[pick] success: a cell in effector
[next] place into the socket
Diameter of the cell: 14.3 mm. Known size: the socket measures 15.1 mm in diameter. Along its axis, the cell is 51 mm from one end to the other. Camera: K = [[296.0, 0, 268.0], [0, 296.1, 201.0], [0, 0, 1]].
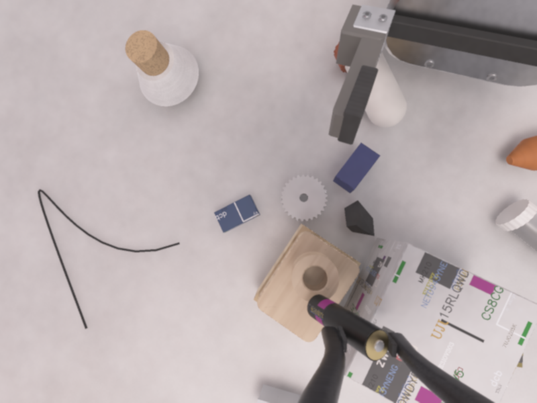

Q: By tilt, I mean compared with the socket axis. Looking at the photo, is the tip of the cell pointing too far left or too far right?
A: It's pointing too far left.
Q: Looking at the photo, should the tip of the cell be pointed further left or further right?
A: It should be pointed further right.
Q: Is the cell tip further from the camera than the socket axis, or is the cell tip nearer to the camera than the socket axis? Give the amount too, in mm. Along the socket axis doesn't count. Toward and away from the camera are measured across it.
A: Further, 15 mm
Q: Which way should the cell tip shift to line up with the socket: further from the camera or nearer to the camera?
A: Nearer
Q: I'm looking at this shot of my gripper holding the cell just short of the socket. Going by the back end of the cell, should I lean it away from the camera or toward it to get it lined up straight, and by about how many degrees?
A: Toward the camera, 12.2°
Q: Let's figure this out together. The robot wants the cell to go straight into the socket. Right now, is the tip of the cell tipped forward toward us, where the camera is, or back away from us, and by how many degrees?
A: Forward toward us, 12.2 degrees.
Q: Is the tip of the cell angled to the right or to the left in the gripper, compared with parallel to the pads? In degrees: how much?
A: Left, 26.8 degrees
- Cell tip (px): [317, 306]
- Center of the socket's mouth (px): [315, 278]
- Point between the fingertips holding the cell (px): [361, 333]
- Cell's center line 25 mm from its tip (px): [342, 322]
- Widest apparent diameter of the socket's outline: 25 px
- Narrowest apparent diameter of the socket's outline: 24 px
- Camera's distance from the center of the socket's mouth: 18.9 cm
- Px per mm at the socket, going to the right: 1.6
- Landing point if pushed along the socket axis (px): [316, 304]
